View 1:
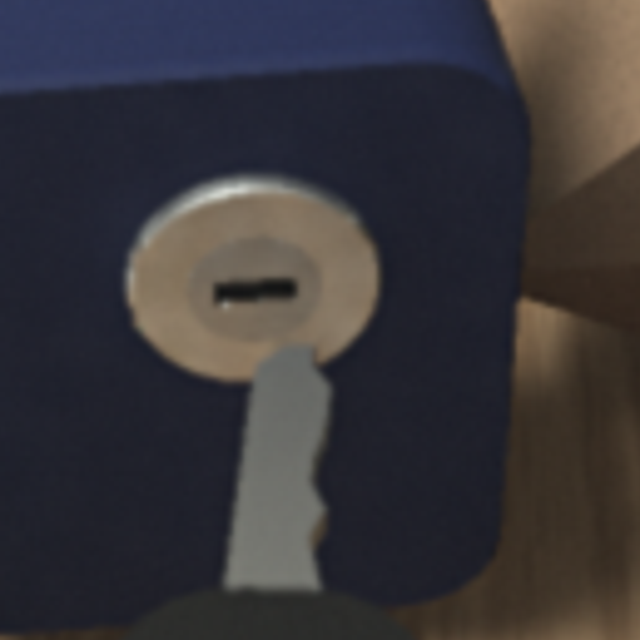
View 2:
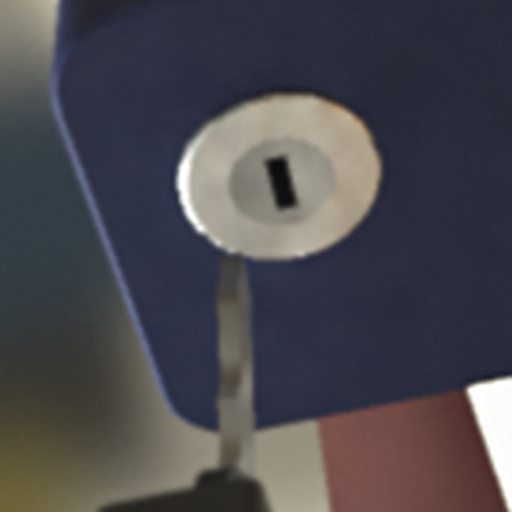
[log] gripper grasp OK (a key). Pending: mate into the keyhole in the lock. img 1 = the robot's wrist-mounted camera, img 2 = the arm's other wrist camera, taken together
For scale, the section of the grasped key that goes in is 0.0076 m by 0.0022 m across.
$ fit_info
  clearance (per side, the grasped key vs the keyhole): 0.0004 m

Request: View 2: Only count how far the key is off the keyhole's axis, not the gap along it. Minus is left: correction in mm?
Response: 7 mm

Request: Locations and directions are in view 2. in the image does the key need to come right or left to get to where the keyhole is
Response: right

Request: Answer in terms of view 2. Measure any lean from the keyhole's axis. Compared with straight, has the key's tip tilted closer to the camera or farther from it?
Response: Closer to the camera.

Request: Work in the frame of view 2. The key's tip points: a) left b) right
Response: b

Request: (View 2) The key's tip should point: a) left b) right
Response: a

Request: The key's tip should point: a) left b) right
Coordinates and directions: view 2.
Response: a

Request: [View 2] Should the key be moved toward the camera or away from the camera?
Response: away from the camera

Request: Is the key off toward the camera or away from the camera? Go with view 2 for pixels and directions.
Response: toward the camera
